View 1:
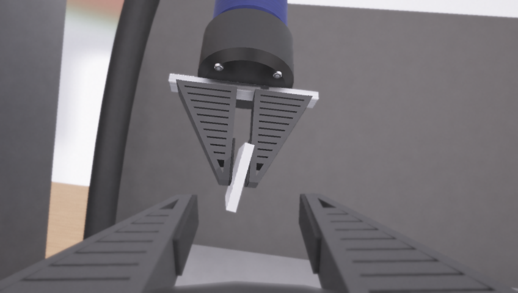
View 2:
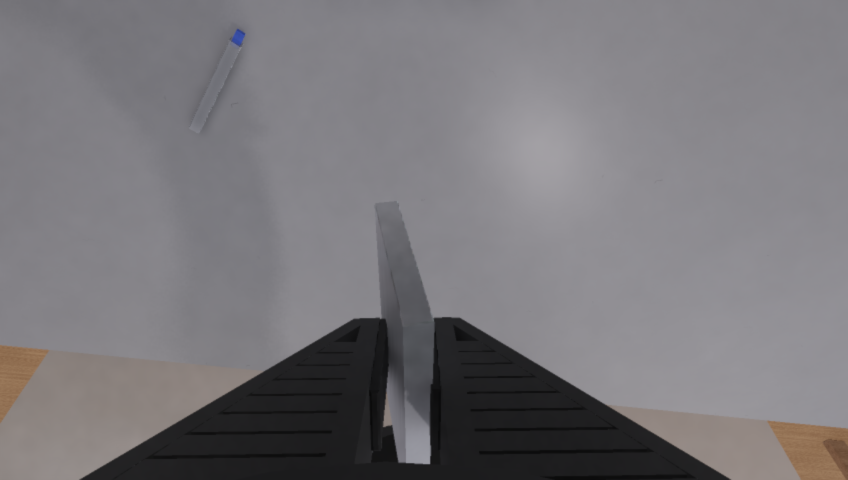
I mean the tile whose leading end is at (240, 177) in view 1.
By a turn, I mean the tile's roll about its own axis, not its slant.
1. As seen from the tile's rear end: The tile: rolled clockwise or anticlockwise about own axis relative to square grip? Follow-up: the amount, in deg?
anticlockwise, 11 degrees

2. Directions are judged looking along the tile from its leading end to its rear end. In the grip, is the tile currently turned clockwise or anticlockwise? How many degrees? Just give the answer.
clockwise, 11 degrees

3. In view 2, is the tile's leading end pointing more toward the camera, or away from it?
away
